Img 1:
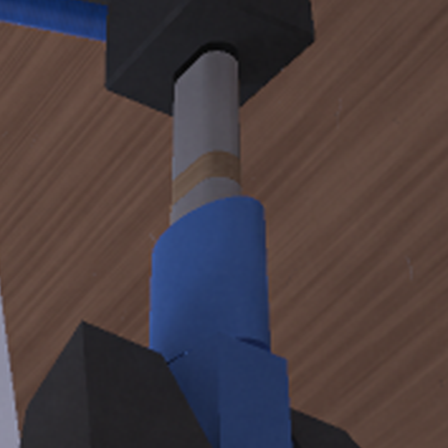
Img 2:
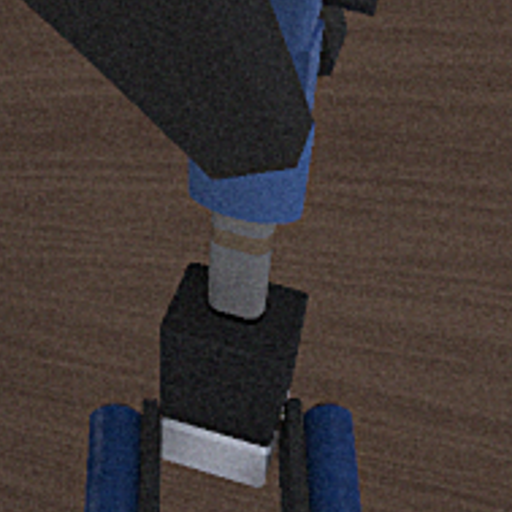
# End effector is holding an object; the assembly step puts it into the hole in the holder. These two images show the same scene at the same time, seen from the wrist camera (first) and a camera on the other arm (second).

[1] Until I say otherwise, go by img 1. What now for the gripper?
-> It's lined up and straight, so slide it straight in.
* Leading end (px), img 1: (205, 74)
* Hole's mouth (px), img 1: (205, 66)
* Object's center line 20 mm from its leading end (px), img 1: (206, 281)
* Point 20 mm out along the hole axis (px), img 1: (214, 274)
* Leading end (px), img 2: (236, 304)
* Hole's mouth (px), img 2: (235, 309)
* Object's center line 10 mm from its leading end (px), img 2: (241, 243)
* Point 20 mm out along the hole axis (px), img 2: (248, 173)
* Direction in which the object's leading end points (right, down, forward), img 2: [0.02, 0.52, 0.86]
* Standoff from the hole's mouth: 0.9 mm
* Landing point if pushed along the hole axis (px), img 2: (235, 309)
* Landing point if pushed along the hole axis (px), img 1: (205, 66)
